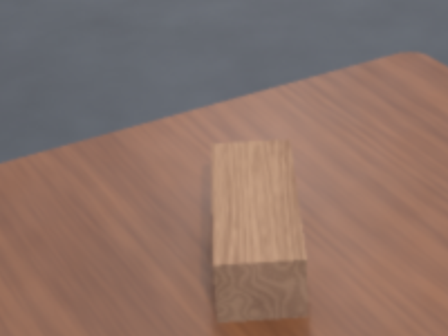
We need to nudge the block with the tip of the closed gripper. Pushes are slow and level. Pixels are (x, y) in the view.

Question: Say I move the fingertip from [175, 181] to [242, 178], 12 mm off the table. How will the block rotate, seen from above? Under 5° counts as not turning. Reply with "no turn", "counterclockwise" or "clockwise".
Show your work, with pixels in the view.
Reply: In the view, it goes mostly right.
The center of mass is at [256, 224].
The push's line passes above the center of mass.
Pushing right, above the center of mass, turns it clockwise.
Answer: clockwise
